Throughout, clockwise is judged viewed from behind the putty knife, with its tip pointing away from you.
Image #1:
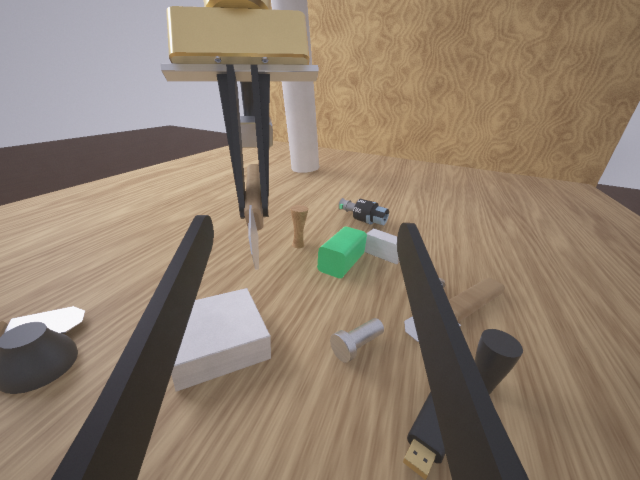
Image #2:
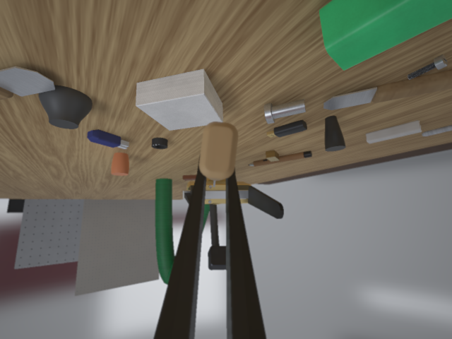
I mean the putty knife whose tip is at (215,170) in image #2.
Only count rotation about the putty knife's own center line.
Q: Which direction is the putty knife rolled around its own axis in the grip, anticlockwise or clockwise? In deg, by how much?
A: clockwise, 5°
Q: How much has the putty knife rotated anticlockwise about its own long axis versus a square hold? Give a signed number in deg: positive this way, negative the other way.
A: -5
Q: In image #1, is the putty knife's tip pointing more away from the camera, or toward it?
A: toward
